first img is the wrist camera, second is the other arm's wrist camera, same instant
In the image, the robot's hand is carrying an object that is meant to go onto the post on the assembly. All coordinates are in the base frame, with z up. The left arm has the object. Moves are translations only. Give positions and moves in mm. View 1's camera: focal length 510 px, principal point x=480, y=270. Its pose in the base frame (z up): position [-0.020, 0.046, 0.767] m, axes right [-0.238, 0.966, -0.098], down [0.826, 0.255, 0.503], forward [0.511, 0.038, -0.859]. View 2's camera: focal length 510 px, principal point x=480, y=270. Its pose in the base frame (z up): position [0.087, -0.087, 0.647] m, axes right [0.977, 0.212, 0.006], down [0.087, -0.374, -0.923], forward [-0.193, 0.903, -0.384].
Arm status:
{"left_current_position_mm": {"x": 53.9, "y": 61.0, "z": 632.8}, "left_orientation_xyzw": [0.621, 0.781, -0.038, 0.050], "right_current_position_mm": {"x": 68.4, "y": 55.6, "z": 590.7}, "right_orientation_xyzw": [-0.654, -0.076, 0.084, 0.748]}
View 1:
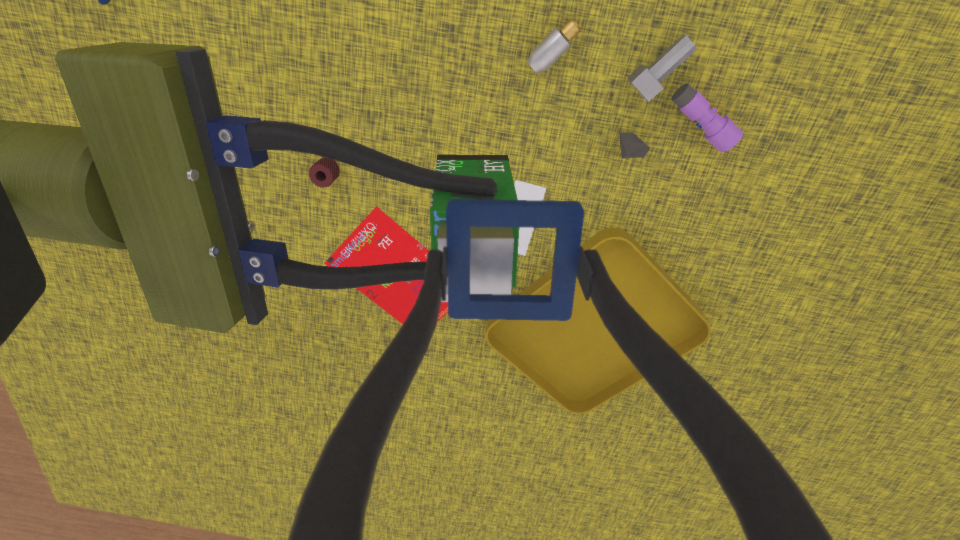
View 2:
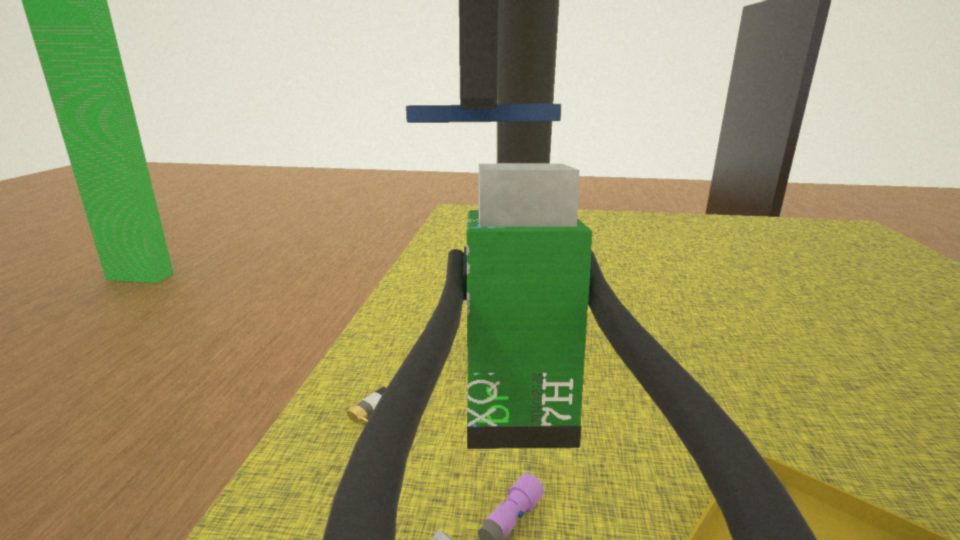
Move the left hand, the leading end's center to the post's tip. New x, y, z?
{"x": 67.8, "y": 51.6, "z": 622.1}

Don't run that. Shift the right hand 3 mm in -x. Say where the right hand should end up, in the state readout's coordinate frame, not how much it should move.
{"x": 65.4, "y": 55.6, "z": 590.7}
